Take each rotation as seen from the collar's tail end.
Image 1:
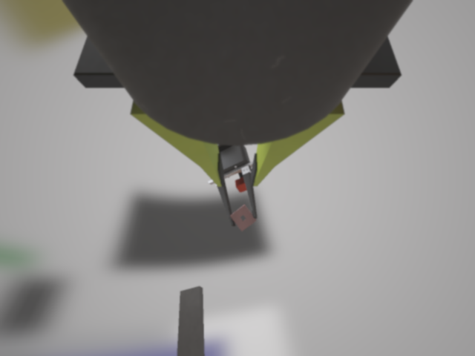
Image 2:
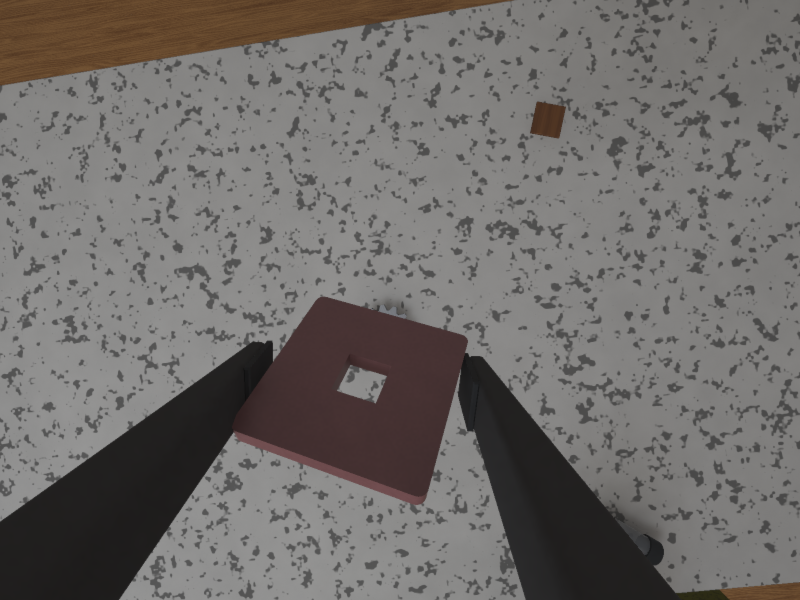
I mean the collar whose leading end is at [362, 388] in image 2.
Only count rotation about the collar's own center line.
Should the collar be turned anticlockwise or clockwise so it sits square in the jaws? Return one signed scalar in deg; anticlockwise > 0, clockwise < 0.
16

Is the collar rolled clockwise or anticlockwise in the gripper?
clockwise

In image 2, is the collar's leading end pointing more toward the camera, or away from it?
away
